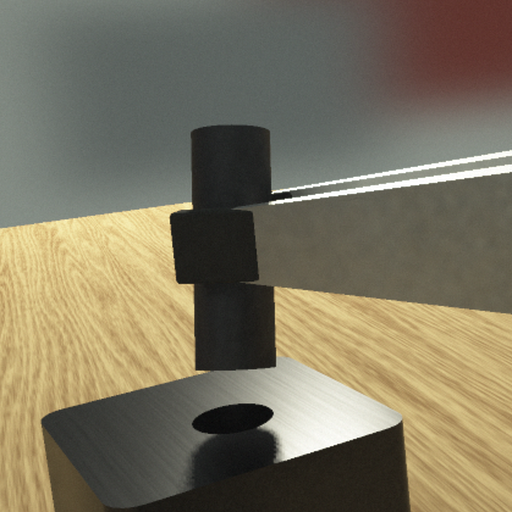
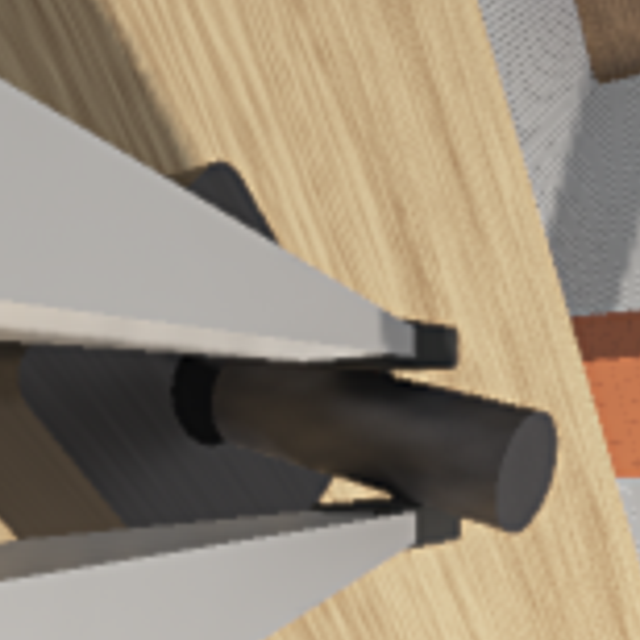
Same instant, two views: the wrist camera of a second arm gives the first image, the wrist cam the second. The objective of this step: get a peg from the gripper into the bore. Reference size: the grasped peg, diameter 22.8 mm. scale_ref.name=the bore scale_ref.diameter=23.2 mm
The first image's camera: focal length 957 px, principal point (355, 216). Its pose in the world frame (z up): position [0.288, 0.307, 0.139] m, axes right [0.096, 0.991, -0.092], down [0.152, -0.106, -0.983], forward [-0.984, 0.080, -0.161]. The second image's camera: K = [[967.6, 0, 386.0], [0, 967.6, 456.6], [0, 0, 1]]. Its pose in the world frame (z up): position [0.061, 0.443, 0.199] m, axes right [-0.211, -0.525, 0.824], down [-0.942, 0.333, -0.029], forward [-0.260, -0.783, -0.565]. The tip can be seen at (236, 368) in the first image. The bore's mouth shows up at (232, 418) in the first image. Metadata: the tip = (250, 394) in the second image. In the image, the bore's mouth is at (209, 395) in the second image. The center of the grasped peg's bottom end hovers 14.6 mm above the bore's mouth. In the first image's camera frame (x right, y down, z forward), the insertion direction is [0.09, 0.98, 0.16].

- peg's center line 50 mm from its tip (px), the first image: (232, 193)
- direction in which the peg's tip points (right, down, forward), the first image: [0.04, 0.99, -0.10]
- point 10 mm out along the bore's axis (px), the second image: (242, 392)
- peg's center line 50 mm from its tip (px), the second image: (444, 449)
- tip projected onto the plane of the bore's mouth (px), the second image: (202, 399)
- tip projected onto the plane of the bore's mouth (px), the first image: (241, 416)
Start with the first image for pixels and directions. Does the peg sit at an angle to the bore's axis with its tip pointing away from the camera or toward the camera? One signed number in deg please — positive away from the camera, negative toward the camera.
-15
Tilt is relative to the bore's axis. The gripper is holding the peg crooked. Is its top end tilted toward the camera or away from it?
away
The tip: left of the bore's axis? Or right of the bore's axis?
right
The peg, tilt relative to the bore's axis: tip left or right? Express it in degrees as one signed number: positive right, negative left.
-5
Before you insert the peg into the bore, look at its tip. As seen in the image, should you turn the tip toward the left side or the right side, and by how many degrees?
The right side, 5 degrees
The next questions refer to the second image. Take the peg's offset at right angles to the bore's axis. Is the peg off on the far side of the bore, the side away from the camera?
No
